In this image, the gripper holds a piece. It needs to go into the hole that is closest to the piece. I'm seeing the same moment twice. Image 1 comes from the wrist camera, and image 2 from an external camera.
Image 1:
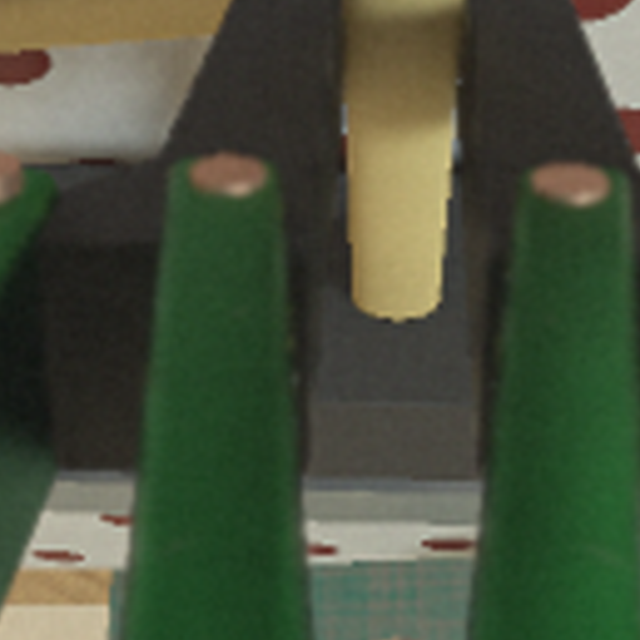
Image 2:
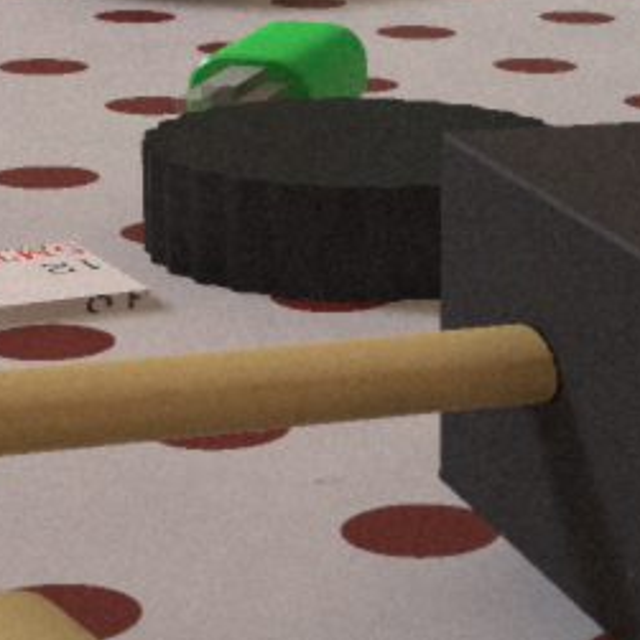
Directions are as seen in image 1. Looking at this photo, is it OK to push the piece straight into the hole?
Yes. It's lined up and straight, so guide it straight in.
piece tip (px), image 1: (396, 298)
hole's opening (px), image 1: (396, 297)
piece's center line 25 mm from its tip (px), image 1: (398, 215)
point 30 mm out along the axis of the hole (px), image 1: (398, 195)
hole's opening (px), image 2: (536, 364)
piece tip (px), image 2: (534, 362)
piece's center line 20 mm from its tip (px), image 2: (287, 385)
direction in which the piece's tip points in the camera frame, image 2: [0.89, -0.09, 0.44]
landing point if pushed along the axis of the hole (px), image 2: (536, 362)
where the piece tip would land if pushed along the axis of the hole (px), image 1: (396, 298)
